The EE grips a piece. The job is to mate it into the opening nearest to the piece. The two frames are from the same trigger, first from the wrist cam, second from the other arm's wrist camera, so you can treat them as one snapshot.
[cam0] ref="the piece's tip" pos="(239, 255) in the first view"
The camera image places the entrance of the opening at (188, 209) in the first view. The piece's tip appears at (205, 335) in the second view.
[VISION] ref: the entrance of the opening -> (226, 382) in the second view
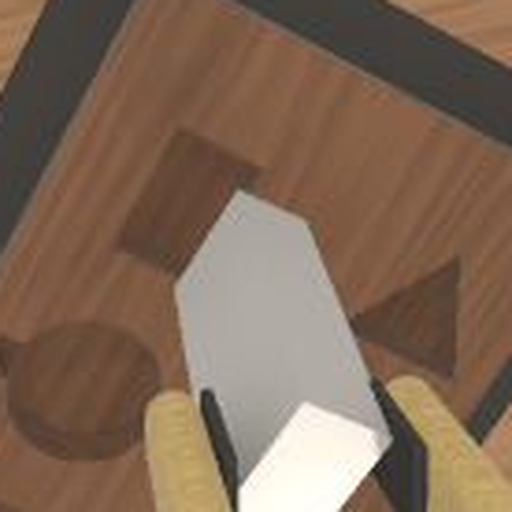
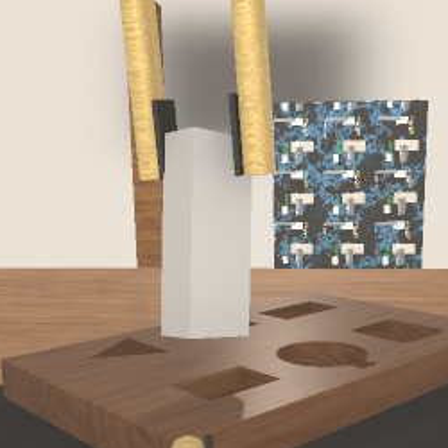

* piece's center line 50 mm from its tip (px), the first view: (285, 419)
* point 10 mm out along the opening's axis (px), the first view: (192, 225)
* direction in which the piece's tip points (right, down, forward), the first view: [-0.07, -0.46, 0.88]
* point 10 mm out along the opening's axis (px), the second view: (225, 351)
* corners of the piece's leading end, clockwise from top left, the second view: (160, 335), (219, 332), (248, 335), (189, 338)
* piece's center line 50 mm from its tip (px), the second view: (208, 180)
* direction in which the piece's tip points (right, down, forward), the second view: [-0.02, 1.00, 0.04]
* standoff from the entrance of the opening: 13.4 mm
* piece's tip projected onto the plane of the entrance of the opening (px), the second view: (206, 375)
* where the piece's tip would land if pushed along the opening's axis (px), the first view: (231, 232)
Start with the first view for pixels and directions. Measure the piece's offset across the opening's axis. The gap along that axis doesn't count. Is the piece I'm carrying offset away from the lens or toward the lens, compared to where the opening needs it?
It's offset away from the lens.
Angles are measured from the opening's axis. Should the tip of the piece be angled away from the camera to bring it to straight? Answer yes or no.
yes
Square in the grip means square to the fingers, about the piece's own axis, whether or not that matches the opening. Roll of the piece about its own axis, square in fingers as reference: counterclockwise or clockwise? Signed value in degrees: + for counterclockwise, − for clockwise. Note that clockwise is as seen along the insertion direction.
-29
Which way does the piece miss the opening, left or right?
right
